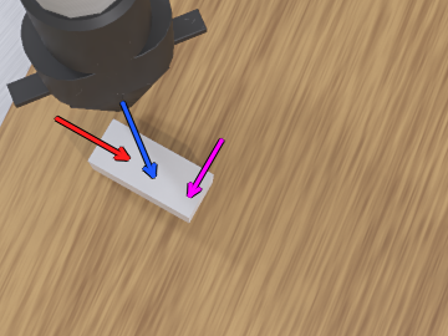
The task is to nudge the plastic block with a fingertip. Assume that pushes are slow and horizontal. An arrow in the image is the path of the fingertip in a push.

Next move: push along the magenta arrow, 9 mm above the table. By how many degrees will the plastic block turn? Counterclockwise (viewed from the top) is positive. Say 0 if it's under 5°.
-32
